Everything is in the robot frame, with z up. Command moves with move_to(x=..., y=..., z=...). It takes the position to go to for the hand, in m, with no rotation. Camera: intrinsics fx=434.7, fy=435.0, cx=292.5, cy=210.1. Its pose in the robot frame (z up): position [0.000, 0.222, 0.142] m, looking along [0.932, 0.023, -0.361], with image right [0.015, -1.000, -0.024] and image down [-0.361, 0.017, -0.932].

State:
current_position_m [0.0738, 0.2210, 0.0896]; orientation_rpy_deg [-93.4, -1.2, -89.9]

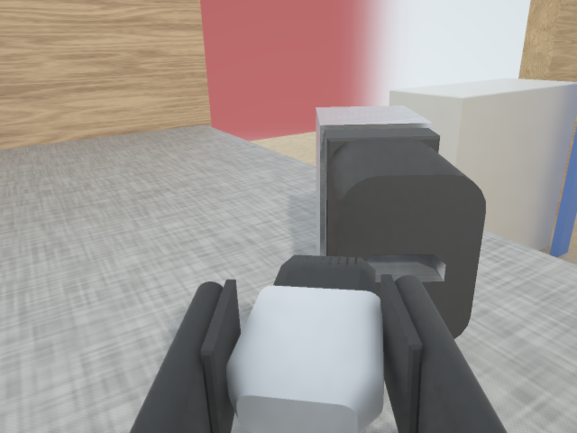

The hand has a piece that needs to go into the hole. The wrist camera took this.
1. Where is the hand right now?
[0.0738, 0.2210, 0.0896]

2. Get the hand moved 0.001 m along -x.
move_to(x=0.0728, y=0.2210, z=0.0896)

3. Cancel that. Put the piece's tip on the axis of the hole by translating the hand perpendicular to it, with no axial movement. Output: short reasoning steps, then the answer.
Now at [0.0738, 0.2210, 0.0896]
Move by [0.0000, -0.0220, -0.0077]
x: 0.0738 + 0.0000 = 0.0738
y: 0.2210 - 0.0220 = 0.1990
z: 0.0896 - 0.0077 = 0.0819
Answer: move_to(x=0.0738, y=0.1990, z=0.0819)
